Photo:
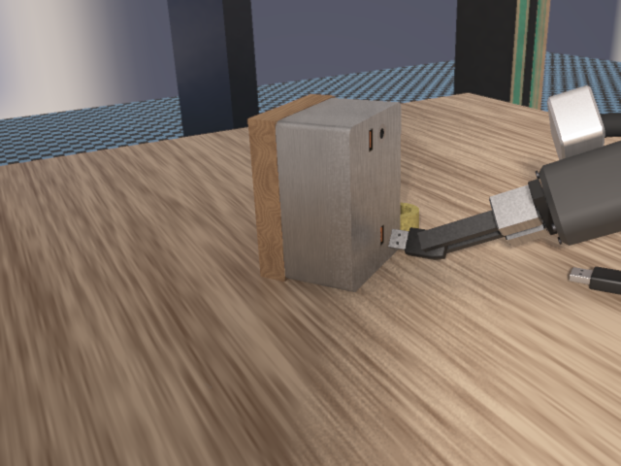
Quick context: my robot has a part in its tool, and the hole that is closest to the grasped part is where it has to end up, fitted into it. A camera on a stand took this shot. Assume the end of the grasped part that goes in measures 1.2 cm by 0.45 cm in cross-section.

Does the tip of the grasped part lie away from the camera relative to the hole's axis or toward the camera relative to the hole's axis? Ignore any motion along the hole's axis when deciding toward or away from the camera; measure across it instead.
toward
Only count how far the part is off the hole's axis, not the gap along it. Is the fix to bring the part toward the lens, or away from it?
Away from the lens, 2.7 mm.
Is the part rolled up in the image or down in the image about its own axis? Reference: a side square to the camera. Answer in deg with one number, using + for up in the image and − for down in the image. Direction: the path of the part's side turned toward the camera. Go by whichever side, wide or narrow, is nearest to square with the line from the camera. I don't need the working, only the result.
9.3
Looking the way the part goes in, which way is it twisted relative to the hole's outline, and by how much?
Clockwise, 34.2°
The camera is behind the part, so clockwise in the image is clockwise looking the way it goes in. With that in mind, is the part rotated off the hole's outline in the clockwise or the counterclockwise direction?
It's rotated off in the clockwise direction.
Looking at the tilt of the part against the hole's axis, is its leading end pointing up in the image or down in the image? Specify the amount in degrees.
0.0°
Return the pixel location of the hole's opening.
(382, 235)
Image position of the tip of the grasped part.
(391, 238)
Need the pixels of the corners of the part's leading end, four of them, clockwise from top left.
(392, 228), (394, 230), (390, 248), (388, 246)
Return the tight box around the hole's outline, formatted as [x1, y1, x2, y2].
[380, 224, 383, 245]
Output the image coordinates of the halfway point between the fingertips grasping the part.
(425, 245)
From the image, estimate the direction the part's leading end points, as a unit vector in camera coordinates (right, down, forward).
[-0.88, -0.15, 0.46]
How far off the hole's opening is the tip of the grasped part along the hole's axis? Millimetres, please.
7.7 mm
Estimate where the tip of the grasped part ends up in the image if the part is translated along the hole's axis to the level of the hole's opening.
(380, 236)
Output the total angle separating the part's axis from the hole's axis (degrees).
0.0°
